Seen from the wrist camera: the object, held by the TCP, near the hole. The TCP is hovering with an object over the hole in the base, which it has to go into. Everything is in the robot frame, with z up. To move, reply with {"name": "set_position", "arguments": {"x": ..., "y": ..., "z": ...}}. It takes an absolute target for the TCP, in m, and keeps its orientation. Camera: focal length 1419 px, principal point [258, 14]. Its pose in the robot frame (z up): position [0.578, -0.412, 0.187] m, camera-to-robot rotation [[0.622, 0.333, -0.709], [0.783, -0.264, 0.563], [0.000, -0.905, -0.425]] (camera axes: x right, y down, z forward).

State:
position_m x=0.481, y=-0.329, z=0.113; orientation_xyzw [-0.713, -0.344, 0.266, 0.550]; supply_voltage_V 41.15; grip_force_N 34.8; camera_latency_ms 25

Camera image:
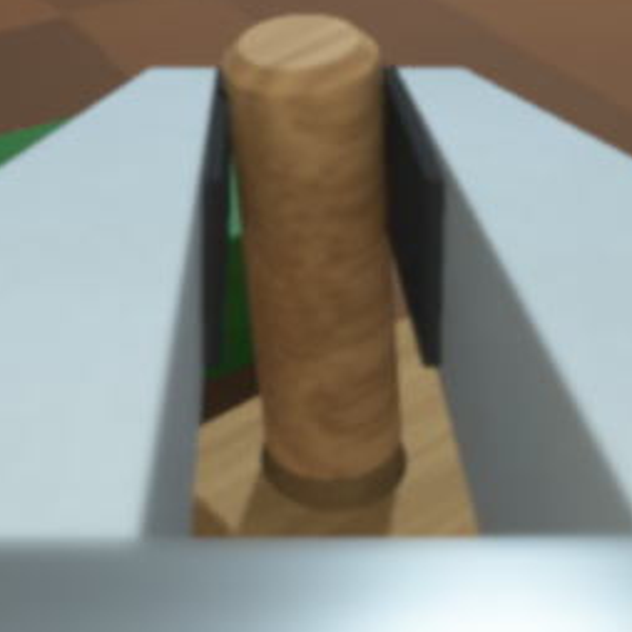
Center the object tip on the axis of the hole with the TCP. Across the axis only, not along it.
{"name": "set_position", "arguments": {"x": 0.481, "y": -0.329, "z": 0.113}}
